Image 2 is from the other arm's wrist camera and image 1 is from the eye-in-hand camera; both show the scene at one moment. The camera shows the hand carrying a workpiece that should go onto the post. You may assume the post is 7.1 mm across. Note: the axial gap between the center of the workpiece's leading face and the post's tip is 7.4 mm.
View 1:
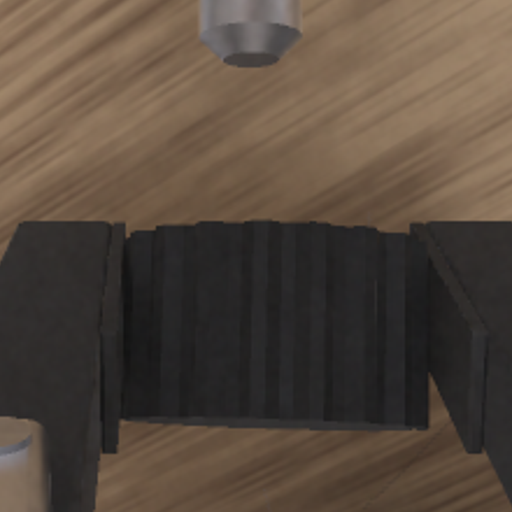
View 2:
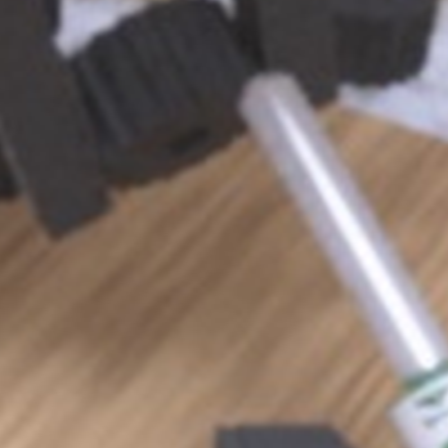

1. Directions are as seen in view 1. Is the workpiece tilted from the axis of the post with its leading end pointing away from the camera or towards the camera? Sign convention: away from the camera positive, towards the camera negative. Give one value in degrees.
-1

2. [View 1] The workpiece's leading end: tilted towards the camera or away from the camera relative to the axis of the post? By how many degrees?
1° towards

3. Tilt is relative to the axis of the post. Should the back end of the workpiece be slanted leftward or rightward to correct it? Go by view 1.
It should be slanted rightward.

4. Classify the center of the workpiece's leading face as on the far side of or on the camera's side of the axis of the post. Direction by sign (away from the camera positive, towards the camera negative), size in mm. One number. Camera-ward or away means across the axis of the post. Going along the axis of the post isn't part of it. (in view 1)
33
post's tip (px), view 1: (250, 60)
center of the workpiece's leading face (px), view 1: (275, 244)
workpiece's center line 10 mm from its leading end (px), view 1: (273, 358)
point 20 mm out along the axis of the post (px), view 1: (254, 352)
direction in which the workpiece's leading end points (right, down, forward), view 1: [0.03, -0.98, 0.20]
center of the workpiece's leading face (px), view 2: (187, 141)
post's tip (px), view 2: (259, 82)
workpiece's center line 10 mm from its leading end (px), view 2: (155, 81)
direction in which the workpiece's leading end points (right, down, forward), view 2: [0.41, 0.87, -0.26]
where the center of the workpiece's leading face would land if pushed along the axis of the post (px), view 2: (212, 185)
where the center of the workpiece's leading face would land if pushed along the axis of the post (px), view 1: (274, 162)

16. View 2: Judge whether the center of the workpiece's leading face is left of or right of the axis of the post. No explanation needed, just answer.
left
